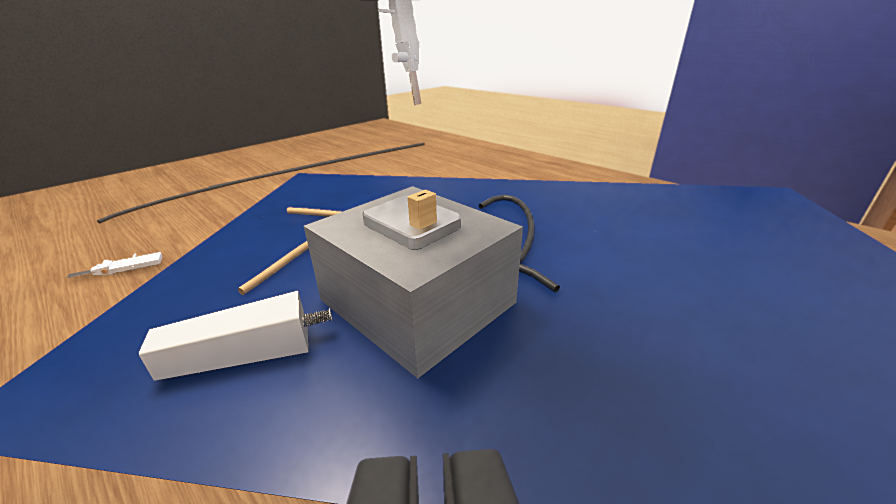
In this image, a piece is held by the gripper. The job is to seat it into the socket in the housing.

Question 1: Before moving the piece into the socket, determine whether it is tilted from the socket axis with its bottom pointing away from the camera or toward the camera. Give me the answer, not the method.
Toward

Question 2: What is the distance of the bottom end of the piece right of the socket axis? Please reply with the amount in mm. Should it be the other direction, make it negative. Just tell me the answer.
1

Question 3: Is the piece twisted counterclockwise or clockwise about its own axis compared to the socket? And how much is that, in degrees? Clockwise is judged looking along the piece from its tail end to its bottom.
Can't tell exactly from this view: somewhere between 10° clockwise and 33° counterclockwise. I'd look again from closer, or from another side.

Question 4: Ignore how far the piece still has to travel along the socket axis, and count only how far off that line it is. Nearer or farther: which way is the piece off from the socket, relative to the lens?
Farther

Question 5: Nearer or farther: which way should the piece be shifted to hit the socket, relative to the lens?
Nearer
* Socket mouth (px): (421, 194)
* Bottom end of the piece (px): (417, 104)
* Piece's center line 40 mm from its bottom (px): (402, 12)
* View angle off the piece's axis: 88°
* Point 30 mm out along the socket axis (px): (418, 139)
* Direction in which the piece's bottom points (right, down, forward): [0.15, 0.91, 0.40]
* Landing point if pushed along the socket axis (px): (422, 190)
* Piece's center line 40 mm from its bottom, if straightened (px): (412, 10)
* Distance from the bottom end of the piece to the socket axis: 6 mm
